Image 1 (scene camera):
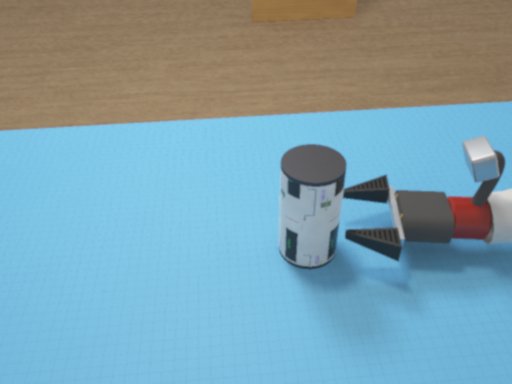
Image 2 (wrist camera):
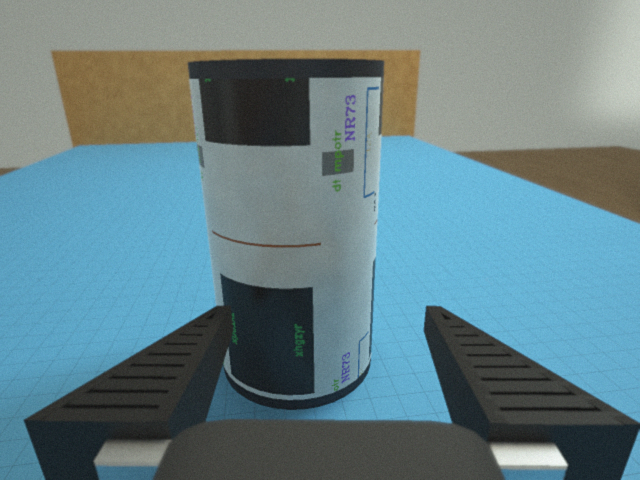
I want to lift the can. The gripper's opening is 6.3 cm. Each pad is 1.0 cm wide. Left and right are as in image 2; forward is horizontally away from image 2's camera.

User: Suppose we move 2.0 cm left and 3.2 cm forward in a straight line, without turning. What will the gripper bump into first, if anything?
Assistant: The can
